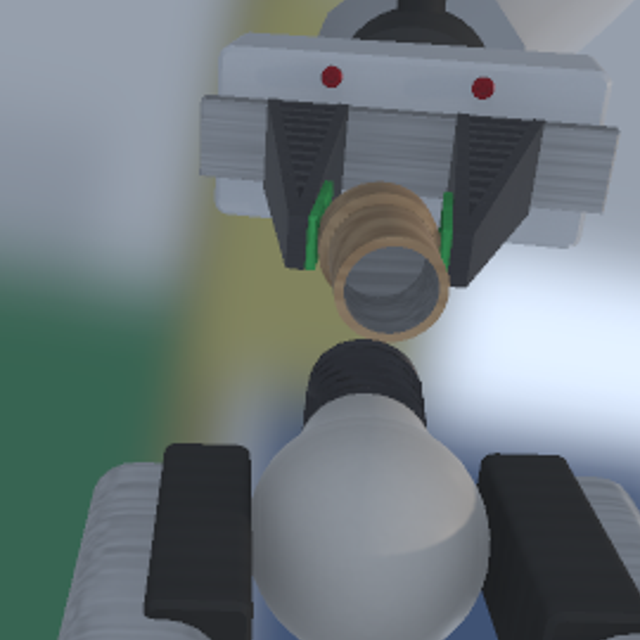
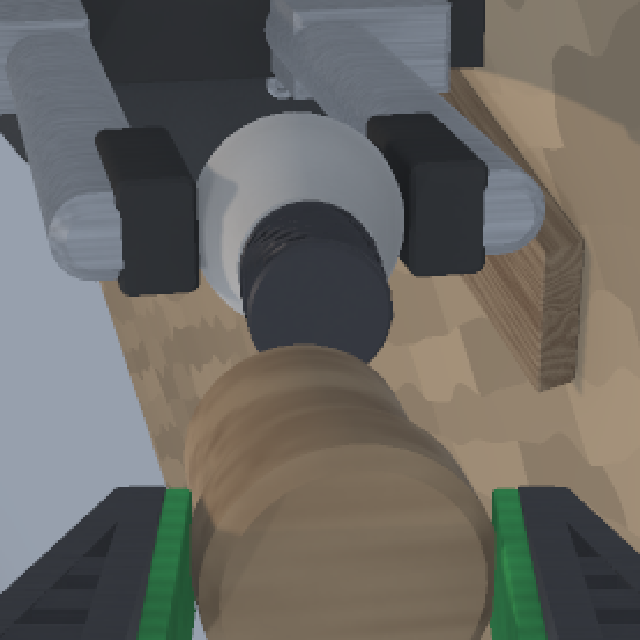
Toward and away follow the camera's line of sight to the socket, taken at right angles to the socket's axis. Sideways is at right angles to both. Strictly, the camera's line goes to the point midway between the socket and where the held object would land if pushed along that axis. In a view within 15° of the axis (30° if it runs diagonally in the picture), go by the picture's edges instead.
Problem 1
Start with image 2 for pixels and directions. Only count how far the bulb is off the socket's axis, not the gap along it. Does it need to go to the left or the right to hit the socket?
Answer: left
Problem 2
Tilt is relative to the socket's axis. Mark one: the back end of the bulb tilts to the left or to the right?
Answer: right
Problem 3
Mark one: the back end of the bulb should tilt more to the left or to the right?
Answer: left
